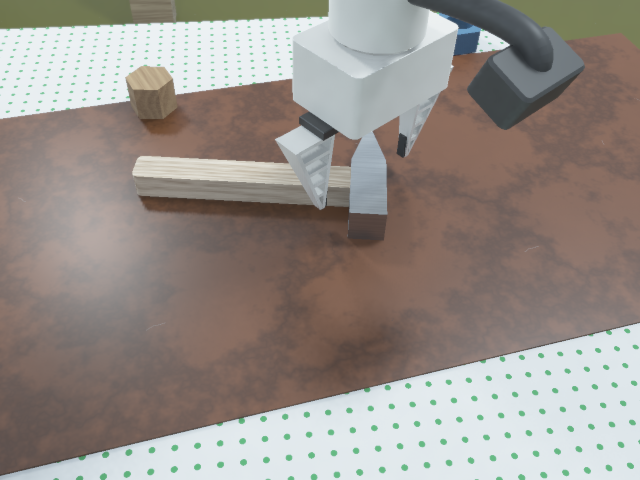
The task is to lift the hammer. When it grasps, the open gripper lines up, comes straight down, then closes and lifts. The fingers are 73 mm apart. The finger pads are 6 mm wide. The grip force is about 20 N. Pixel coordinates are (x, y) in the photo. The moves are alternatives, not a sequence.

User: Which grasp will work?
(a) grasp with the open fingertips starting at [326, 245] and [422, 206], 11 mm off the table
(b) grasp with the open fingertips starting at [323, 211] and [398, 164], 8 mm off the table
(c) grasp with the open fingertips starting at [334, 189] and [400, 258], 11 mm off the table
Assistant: (b)

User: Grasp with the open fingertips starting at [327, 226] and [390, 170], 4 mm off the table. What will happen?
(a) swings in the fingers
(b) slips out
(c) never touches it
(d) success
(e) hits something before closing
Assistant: d

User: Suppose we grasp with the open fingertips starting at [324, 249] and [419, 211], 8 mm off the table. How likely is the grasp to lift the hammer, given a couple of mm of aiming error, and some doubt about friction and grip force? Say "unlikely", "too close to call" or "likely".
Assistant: unlikely

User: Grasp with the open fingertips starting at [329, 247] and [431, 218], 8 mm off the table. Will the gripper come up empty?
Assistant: Yes.

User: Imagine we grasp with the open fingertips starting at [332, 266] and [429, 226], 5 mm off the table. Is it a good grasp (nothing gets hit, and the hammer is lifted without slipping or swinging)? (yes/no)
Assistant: no

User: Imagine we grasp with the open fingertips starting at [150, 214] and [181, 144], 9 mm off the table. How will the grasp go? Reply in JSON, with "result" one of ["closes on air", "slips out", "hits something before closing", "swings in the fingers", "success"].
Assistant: {"result": "swings in the fingers"}
